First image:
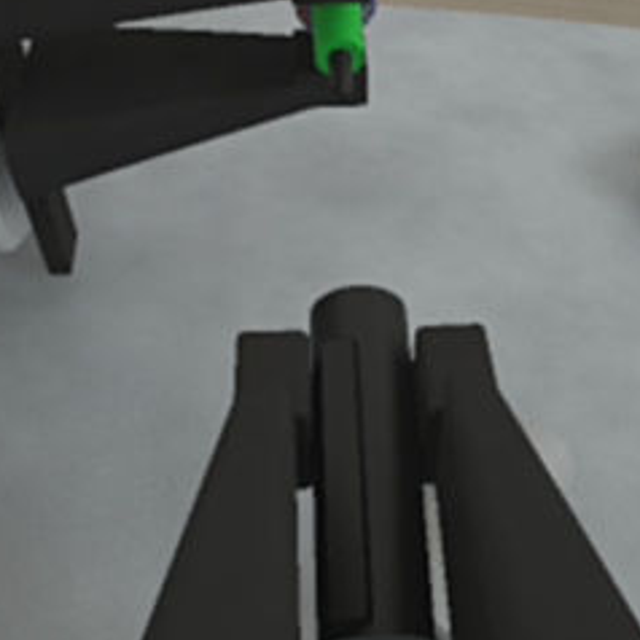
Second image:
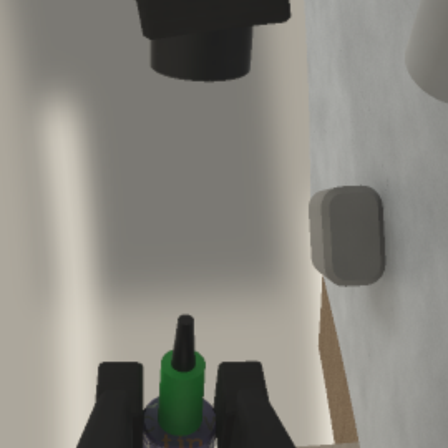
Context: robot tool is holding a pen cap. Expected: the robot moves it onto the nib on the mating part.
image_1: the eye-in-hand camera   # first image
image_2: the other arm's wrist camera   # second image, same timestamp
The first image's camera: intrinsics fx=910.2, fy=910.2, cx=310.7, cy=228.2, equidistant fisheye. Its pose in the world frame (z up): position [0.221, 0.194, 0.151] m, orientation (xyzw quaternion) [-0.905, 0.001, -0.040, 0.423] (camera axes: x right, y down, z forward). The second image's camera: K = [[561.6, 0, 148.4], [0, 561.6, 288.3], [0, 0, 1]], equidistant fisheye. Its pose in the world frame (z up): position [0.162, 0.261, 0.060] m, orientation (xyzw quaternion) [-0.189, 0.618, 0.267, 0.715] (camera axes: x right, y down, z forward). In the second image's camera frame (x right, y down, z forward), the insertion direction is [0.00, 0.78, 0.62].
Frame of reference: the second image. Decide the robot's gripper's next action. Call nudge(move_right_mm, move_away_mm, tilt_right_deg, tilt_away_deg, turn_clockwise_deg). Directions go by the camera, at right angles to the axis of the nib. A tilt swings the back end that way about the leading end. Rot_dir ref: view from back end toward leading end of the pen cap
nudge(-0.3, 0.0, 0, 0, 0)
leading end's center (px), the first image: [357, 313]
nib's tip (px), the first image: [342, 98]
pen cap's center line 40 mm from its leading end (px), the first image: [373, 593]
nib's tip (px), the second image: [185, 319]
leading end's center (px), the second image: [200, 67]
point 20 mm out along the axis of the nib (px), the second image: [190, 222]
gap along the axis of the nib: 44.8 mm
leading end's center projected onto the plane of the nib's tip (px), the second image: [187, 319]
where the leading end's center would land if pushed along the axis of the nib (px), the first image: [342, 99]
